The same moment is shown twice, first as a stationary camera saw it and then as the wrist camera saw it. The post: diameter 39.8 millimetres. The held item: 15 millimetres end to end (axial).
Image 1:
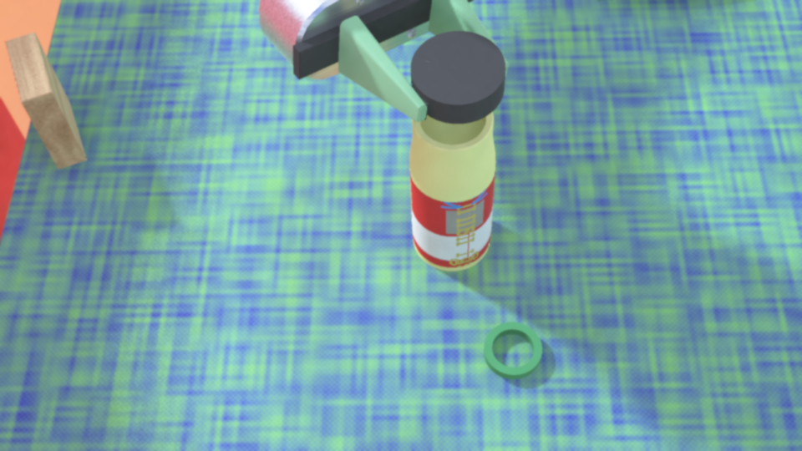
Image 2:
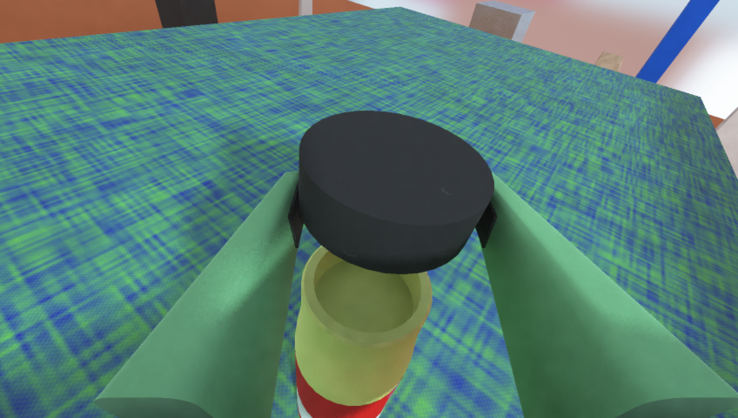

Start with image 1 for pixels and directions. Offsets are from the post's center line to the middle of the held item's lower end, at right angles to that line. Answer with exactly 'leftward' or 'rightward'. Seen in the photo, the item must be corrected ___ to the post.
leftward
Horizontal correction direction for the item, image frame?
left
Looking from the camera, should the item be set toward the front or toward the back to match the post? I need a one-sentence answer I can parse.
It should be set toward the back.
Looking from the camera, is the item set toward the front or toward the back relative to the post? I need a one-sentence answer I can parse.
It is set toward the front.
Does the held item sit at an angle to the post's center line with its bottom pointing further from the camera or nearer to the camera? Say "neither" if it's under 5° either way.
neither
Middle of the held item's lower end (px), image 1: (457, 87)
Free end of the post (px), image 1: (452, 117)
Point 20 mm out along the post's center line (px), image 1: (453, 91)
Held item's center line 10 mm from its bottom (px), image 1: (457, 73)
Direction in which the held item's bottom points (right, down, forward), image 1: [0.05, 0.51, 0.86]
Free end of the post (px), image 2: (368, 280)
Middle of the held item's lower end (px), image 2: (385, 204)
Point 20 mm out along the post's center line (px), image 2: (379, 235)
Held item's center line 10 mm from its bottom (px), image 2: (394, 171)
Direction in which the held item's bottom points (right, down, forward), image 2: [-0.16, 0.73, 0.66]
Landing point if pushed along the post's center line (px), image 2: (369, 268)
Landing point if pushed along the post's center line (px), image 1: (457, 123)
